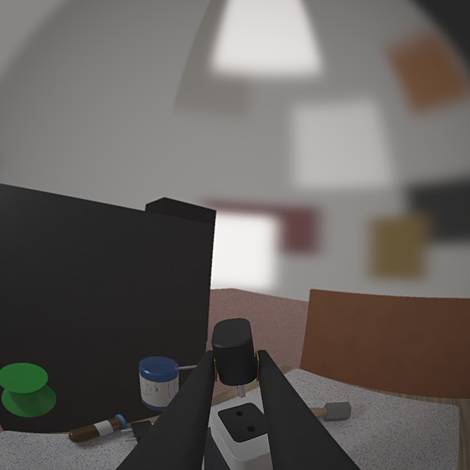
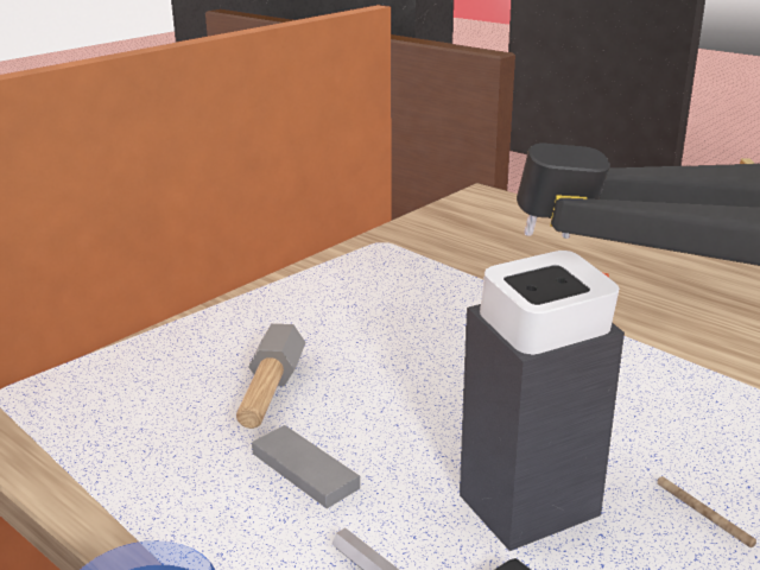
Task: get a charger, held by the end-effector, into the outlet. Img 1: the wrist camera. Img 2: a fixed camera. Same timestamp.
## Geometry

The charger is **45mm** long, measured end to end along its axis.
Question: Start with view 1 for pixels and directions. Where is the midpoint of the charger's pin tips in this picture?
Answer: (241, 387)
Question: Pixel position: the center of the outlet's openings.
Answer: (245, 420)
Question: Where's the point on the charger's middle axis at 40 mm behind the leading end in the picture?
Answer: (232, 337)
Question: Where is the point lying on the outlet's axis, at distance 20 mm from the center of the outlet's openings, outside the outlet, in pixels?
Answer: (244, 401)
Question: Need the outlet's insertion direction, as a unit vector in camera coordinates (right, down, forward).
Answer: [0.03, 1.00, -0.06]
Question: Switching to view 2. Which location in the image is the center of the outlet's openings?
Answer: (546, 284)
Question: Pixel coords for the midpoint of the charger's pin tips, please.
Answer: (546, 235)
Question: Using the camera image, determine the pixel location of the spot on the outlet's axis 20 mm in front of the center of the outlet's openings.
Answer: (552, 250)
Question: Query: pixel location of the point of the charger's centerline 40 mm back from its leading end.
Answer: (566, 165)
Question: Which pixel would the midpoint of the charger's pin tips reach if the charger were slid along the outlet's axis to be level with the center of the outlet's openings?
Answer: (538, 285)
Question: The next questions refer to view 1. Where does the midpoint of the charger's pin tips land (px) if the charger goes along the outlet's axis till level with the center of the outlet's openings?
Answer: (242, 416)
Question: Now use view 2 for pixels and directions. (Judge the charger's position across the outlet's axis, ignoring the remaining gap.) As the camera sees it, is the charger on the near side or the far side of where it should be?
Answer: the near side
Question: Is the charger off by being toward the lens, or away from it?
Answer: Toward the lens, 2.9 mm.
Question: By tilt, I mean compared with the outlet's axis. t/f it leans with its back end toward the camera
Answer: true
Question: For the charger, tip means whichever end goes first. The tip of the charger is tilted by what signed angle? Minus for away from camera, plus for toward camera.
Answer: -4.9°
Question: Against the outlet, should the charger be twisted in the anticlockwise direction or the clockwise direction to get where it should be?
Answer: anticlockwise
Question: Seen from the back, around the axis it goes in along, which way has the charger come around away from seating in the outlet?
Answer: Clockwise
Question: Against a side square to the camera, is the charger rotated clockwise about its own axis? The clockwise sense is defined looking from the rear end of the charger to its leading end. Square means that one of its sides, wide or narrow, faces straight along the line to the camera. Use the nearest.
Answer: no
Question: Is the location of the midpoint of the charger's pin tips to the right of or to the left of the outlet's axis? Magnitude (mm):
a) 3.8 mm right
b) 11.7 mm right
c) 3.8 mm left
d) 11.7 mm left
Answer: c
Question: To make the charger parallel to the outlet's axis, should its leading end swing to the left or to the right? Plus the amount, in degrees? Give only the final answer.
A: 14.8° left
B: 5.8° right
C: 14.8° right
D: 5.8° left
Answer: B
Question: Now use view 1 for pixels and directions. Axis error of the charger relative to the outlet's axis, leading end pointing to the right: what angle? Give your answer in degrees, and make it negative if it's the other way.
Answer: 6.3
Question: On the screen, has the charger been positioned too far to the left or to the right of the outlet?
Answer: It has been positioned too far to the left.
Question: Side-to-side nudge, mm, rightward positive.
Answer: 1.8 mm
